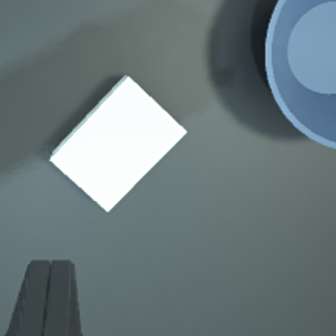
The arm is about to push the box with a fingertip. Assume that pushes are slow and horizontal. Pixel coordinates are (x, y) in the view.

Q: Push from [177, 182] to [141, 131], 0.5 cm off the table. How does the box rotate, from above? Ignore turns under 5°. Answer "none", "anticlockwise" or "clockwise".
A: anticlockwise
